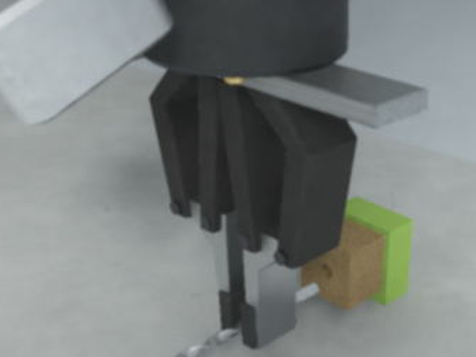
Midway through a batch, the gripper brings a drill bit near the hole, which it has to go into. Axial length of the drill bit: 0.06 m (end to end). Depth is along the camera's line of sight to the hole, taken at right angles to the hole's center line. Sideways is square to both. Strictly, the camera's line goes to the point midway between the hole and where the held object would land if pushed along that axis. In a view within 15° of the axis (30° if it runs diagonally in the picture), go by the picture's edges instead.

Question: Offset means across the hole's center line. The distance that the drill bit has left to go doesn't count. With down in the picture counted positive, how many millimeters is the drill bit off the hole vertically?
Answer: 3.2 mm
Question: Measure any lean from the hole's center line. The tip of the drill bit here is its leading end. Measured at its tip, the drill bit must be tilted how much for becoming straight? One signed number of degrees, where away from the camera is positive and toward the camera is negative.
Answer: +4.2°
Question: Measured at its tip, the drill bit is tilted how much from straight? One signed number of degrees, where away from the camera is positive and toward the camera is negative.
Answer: -4.2°
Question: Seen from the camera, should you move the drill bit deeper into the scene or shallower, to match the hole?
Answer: Deeper
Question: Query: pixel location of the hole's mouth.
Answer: (326, 271)
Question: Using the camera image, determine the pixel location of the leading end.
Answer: (315, 287)
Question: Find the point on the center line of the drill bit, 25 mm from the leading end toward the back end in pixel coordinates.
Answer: (260, 317)
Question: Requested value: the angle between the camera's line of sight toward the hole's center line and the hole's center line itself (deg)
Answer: 51.3
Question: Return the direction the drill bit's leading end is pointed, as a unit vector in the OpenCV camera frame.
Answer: [0.65, -0.34, 0.68]
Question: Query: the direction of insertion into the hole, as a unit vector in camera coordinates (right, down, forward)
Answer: [0.59, -0.33, 0.74]
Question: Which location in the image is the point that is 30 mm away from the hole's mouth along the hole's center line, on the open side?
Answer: (266, 304)
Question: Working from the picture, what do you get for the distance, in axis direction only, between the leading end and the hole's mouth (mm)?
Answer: 10.7
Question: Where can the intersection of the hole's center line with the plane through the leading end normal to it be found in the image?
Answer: (306, 282)
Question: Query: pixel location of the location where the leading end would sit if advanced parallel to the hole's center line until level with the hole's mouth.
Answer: (335, 276)
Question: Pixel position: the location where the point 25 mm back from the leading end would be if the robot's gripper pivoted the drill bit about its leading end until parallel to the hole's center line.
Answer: (263, 317)
